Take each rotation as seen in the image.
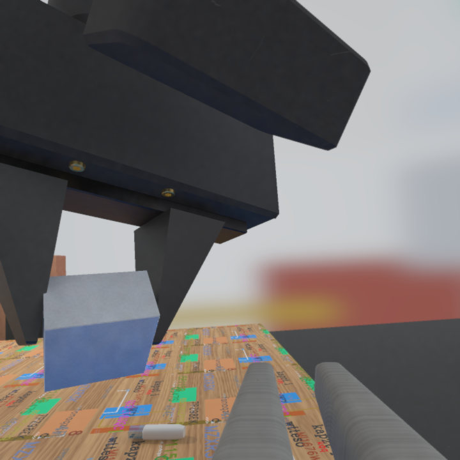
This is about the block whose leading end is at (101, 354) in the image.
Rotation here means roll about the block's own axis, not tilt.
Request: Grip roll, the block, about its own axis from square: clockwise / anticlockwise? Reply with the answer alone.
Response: Anticlockwise

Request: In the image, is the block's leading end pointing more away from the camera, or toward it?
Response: Toward

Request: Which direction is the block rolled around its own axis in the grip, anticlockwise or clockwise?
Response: Anticlockwise
